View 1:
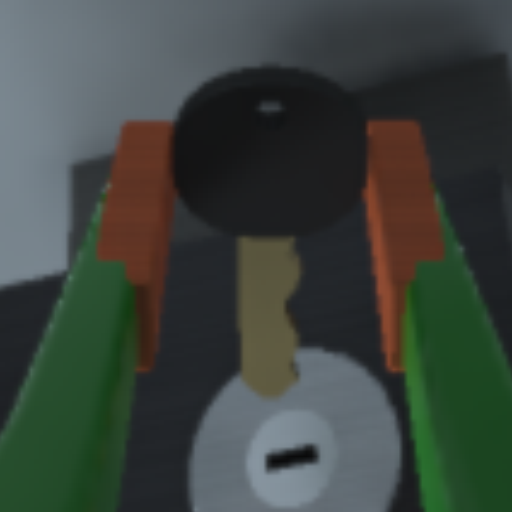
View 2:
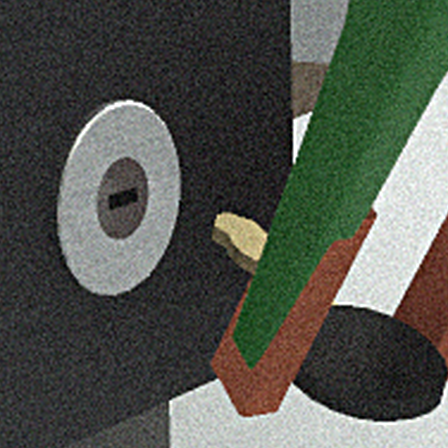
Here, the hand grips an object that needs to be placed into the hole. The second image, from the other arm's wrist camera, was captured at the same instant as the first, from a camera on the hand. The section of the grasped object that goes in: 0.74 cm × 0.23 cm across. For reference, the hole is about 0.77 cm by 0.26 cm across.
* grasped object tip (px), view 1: (270, 390)
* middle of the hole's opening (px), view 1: (291, 457)
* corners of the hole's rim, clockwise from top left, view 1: (265, 453), (317, 443), (318, 461), (266, 472)
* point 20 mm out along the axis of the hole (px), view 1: (239, 405)
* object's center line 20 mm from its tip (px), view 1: (270, 272)
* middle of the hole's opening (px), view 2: (122, 198)
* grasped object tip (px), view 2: (222, 220)
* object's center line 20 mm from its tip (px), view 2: (291, 290)
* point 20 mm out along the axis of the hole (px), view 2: (221, 214)
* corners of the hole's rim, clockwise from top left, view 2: (107, 195), (137, 186), (137, 201), (108, 211)
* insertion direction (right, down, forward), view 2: [-0.79, -0.01, 0.62]
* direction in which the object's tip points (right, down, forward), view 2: [-0.48, -0.35, 0.81]
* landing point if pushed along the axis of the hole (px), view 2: (98, 199)
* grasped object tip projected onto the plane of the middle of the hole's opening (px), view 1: (334, 456)
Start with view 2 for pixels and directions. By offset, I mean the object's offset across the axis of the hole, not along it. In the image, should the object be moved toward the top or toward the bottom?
Top
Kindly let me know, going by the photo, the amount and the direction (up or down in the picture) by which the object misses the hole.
Down, 1 mm
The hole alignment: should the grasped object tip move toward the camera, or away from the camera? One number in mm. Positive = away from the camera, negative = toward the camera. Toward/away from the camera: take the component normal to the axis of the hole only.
6
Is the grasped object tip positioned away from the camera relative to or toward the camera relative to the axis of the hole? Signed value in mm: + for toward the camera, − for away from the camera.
6
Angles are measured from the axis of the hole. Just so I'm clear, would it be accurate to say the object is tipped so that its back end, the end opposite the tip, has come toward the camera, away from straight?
Yes
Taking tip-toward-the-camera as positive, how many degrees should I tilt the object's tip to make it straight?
16 degrees
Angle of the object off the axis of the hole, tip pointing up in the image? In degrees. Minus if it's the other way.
24
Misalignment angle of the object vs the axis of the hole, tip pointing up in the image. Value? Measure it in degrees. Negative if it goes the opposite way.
24
